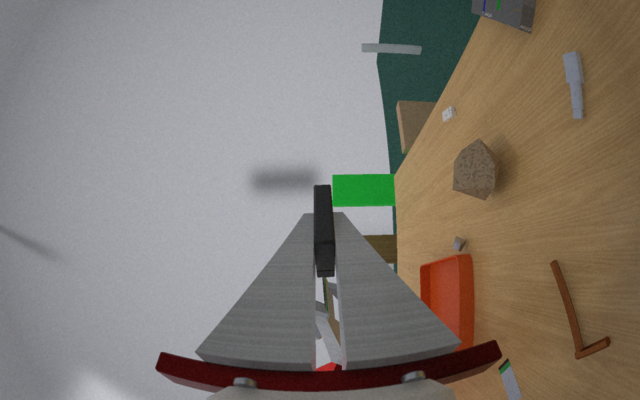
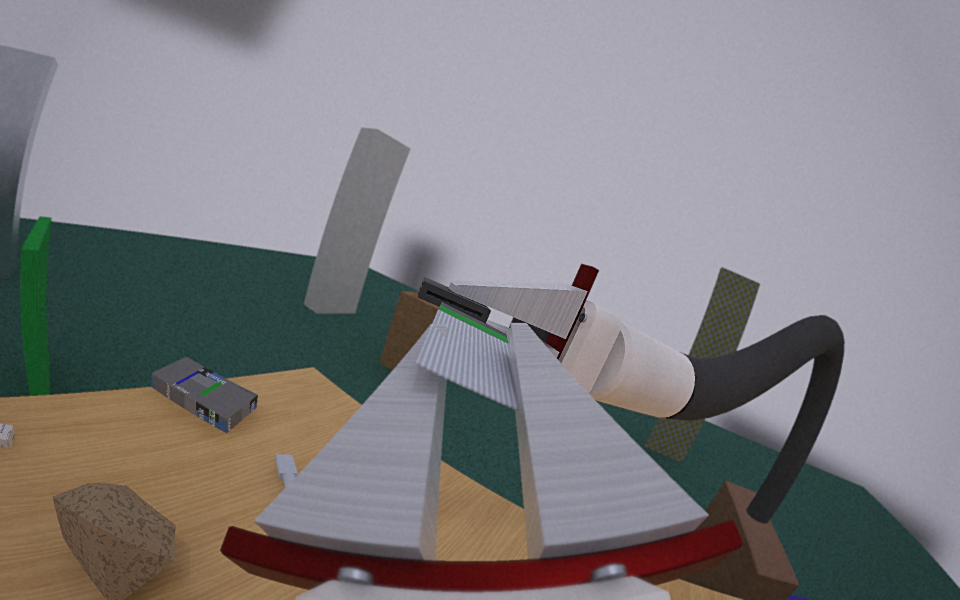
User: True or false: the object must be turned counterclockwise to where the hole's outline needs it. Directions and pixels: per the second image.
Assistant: True
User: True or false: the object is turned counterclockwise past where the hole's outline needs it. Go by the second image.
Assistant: False
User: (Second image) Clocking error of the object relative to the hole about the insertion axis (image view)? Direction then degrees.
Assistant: CW 2 deg
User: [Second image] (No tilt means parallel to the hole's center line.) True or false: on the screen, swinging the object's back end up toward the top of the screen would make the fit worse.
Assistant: False
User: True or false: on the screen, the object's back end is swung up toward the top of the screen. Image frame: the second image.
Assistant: False
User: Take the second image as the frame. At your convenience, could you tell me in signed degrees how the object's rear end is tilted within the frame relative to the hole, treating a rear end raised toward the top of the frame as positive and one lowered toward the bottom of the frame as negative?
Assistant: -4°
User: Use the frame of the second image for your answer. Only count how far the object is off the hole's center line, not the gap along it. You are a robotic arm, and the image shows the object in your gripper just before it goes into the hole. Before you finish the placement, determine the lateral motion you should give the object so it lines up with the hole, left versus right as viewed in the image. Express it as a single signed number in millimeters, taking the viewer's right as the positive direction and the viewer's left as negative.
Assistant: -4.1 mm
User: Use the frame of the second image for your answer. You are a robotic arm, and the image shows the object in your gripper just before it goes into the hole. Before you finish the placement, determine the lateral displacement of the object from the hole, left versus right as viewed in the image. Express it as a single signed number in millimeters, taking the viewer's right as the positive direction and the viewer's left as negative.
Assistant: +4.1 mm
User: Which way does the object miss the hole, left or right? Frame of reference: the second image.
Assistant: right
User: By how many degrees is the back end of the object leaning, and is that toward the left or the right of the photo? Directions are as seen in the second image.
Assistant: 8°, toward the left.
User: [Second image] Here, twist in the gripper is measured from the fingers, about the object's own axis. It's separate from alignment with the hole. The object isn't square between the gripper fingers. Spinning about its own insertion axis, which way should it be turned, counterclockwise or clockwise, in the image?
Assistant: counterclockwise
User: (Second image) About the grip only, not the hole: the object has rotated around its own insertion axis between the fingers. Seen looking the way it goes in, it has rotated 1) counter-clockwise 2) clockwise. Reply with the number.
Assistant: 2
